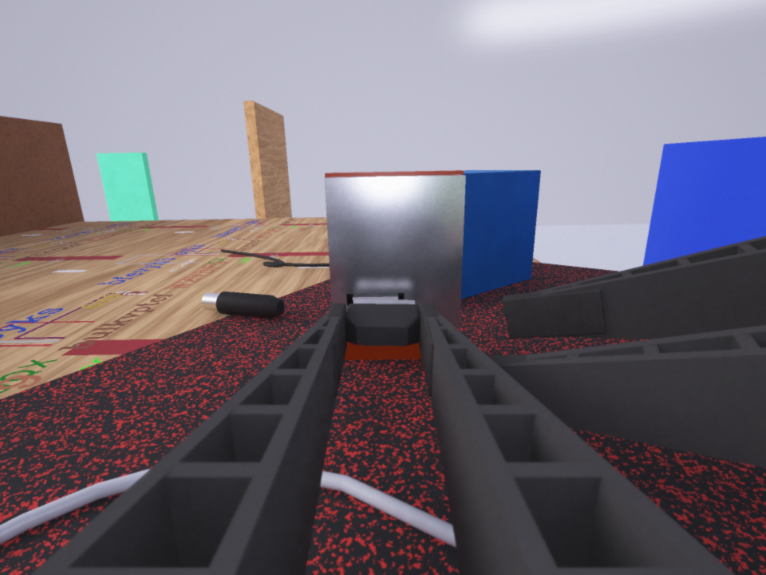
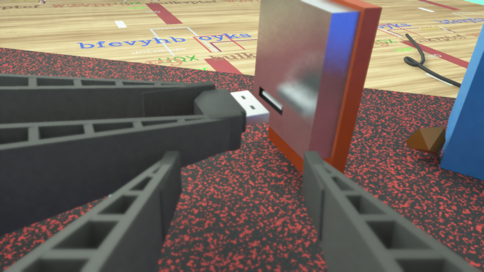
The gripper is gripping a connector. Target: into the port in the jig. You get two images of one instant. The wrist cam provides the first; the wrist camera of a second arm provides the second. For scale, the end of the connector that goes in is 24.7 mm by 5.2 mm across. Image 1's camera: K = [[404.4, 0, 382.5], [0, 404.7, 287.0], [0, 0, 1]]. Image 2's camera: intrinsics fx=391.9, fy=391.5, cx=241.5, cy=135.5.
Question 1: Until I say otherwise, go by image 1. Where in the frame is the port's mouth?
x=375, y=299
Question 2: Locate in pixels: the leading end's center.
x=384, y=305
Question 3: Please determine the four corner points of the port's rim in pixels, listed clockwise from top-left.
x=346, y=293, x=404, y=292, x=404, y=304, x=347, y=305
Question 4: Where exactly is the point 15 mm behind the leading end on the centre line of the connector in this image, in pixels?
x=383, y=319
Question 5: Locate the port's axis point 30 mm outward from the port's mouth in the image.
x=373, y=325
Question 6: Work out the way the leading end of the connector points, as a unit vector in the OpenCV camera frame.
[0.03, -0.32, 0.95]
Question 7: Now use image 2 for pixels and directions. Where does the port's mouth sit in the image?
x=270, y=100
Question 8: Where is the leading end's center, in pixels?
x=258, y=105
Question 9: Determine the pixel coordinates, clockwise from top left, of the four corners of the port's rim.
x=259, y=85, x=283, y=105, x=281, y=116, x=258, y=95
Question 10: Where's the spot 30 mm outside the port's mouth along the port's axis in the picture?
x=213, y=108
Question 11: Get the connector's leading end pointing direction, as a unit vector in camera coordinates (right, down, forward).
[0.92, -0.17, 0.35]
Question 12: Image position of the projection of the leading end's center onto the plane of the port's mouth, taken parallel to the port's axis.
x=274, y=103
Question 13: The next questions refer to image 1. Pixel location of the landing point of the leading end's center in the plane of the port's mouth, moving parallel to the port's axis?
x=384, y=298
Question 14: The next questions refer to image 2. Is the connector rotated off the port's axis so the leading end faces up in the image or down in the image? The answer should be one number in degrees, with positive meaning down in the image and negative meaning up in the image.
-1
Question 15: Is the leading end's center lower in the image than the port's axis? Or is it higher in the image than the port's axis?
Lower
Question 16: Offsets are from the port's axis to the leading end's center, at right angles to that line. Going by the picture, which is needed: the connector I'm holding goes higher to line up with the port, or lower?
higher
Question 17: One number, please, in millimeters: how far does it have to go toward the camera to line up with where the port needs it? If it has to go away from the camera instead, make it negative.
-4 mm
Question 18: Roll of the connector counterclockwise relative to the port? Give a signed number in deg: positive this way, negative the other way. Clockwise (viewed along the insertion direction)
-1
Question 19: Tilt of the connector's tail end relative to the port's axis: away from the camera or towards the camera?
Away
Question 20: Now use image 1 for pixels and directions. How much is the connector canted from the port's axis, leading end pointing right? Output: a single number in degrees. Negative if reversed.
+1
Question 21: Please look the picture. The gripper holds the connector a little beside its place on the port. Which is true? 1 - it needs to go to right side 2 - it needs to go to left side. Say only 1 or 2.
2
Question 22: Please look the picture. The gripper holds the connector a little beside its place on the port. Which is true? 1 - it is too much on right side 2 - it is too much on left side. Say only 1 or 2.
1
